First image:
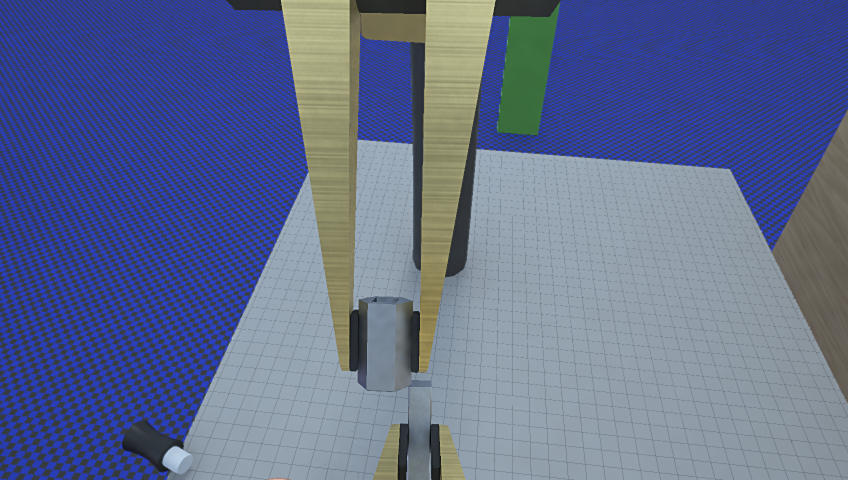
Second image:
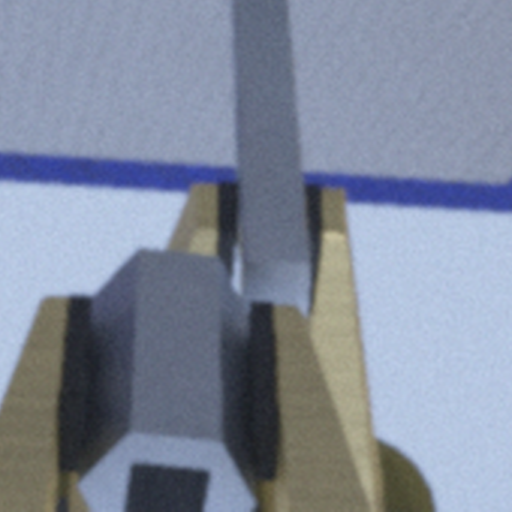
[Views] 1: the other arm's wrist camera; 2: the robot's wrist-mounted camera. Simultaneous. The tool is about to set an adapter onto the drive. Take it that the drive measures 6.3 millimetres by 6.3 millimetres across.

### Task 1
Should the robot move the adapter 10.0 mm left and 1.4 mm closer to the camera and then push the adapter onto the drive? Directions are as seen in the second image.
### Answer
No. That move goes the wrong way. Twist the adapter 5° counterclockwise, as seen from its rear end. Shift the adapter 10.0 mm right and 1.4 mm closer to the camera. Then slide it straight on.
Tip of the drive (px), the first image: [420, 383]
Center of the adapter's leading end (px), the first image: [384, 384]
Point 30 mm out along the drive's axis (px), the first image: [422, 275]
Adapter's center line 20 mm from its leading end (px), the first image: [385, 312]
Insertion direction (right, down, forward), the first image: [-0.02, 1.00, 0.05]
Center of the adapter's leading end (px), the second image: [170, 302]
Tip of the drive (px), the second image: [275, 289]
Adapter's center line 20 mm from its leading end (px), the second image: [167, 465]
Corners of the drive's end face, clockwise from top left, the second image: [243, 261], [311, 263], [307, 316], [240, 314]
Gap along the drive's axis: 0.1 mm
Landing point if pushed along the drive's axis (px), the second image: [170, 301]
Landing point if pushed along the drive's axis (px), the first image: [384, 385]
